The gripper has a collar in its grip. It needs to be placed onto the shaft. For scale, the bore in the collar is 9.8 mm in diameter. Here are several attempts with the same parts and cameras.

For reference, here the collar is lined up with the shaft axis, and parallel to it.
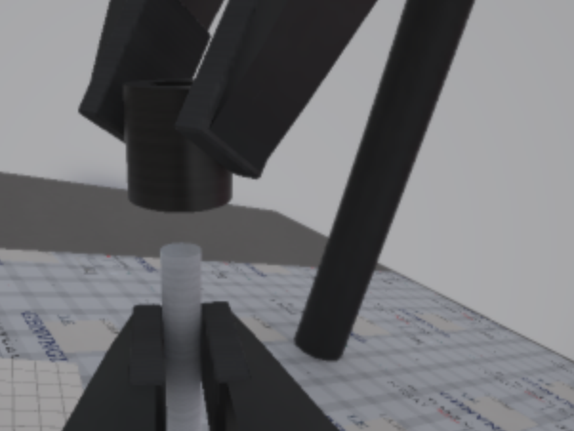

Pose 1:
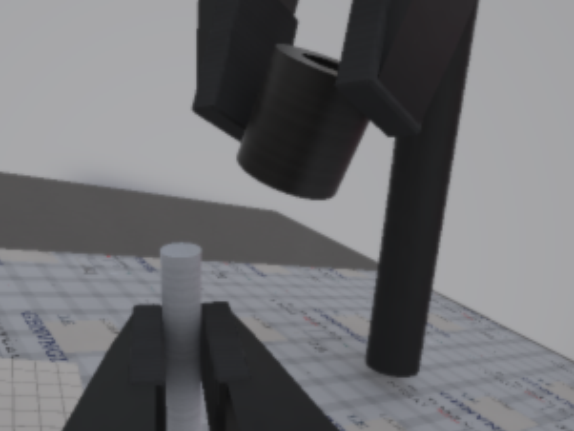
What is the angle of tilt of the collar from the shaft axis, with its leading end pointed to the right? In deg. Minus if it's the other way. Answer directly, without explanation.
-17
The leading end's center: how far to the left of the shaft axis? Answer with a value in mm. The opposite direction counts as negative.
-18.5
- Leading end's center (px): x=285, y=174

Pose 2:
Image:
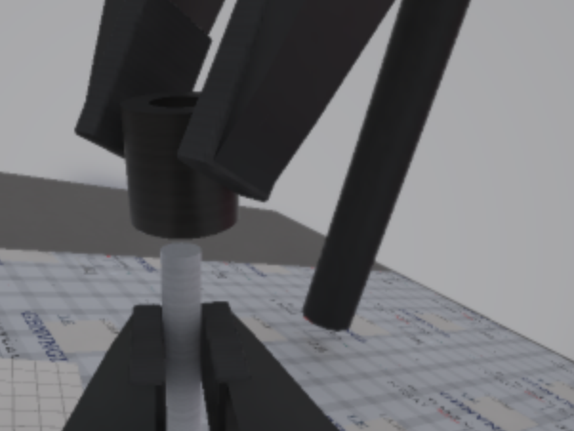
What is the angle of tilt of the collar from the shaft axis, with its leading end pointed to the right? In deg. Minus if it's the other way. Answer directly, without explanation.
2
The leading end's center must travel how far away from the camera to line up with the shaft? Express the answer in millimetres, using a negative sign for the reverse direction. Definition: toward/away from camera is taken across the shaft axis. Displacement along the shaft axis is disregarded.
5.2
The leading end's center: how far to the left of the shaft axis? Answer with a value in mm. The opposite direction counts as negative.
-0.8
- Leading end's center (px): x=184, y=217

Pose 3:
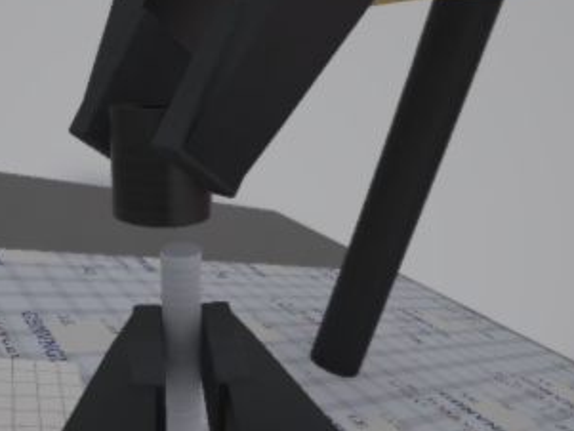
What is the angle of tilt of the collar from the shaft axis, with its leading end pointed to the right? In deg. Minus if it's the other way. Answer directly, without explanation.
-1
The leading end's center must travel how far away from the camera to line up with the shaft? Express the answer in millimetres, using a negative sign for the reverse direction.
-3.7
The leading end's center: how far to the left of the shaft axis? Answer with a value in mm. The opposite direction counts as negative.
3.3
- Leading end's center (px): x=162, y=214

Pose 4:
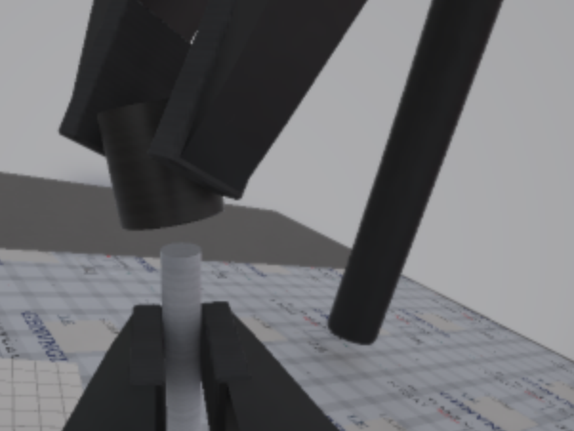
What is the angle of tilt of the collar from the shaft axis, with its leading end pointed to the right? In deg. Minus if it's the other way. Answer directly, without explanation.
10
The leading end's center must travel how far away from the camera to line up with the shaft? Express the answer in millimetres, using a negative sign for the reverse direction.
2.8
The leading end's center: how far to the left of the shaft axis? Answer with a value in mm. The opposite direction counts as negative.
1.3
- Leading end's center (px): x=173, y=218

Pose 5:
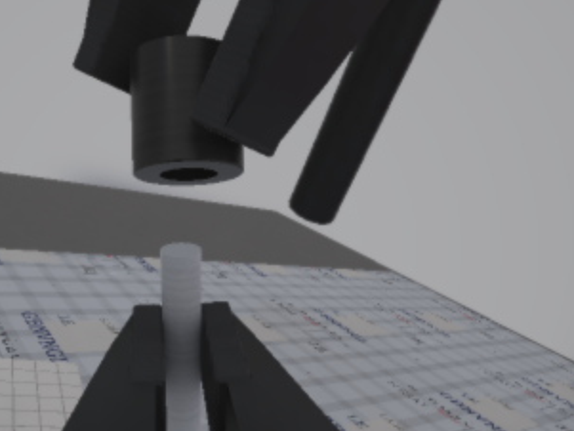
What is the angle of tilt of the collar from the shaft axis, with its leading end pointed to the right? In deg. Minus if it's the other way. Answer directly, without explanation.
1
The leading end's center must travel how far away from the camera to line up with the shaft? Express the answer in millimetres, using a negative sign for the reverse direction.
5.2
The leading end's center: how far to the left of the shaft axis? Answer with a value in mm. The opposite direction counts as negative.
-1.4
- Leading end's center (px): x=188, y=174
